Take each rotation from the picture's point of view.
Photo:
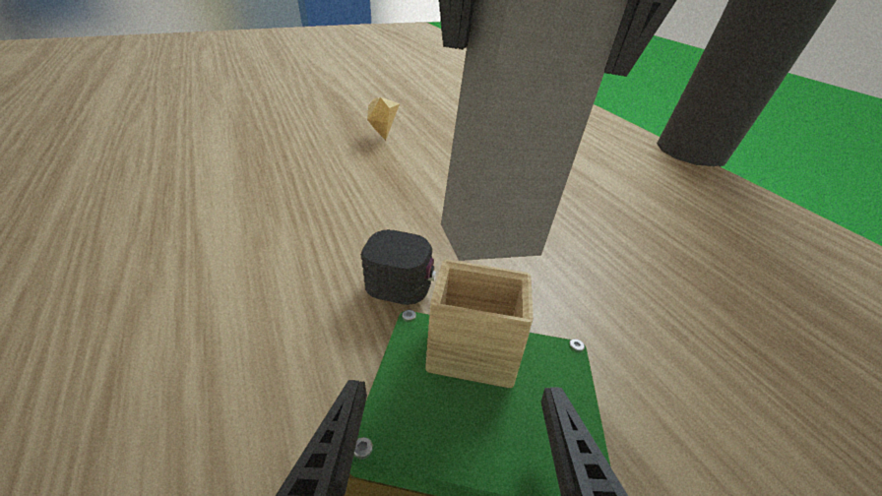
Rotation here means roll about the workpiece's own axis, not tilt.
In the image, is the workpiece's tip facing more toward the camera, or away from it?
Away

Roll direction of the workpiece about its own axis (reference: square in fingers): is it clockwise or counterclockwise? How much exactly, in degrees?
25° counterclockwise

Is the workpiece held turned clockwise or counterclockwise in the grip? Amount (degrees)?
25° counterclockwise
